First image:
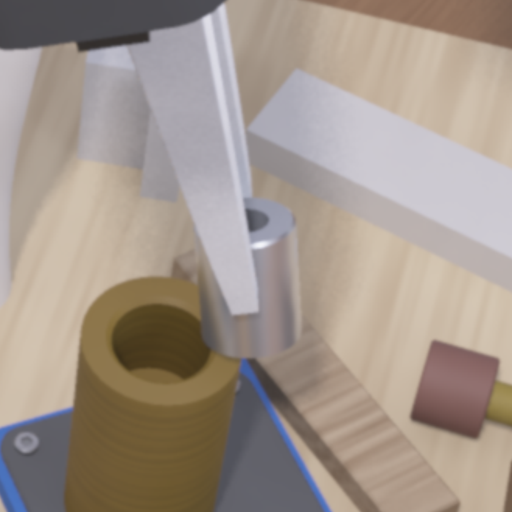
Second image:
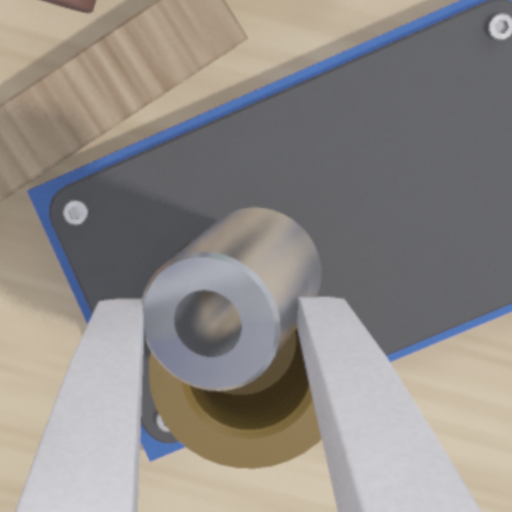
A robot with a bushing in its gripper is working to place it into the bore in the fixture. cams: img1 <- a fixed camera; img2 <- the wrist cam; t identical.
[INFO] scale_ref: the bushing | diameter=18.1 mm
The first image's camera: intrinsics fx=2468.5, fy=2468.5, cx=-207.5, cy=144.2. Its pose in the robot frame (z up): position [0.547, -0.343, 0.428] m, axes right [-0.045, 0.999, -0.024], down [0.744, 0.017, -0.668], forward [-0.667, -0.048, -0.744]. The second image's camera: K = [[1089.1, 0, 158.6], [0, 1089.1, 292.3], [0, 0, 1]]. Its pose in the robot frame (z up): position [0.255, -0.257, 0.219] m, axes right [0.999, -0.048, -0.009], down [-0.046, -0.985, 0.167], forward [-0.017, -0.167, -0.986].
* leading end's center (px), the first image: [251, 331]
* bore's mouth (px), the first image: [161, 339]
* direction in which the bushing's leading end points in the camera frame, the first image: [0.14, 0.88, 0.45]
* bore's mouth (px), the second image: [250, 371]
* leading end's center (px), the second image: [258, 269]
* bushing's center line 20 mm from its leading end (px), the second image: [215, 315]
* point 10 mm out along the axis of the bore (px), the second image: [255, 388]
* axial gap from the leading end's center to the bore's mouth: 0.5 cm
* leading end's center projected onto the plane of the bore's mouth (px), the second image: [255, 265]
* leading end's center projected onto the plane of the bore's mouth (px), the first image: [248, 347]
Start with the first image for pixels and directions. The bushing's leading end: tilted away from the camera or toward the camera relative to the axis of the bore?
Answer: toward
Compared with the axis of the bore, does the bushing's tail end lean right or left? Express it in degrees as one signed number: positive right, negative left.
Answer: -11
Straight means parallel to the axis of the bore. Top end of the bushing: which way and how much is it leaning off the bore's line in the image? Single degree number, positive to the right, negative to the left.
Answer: -11°
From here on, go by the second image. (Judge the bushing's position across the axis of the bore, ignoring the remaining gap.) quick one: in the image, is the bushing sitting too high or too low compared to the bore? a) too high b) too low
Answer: a
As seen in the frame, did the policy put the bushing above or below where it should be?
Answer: Above
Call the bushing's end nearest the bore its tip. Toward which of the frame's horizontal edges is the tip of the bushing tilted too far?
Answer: Toward the top edge
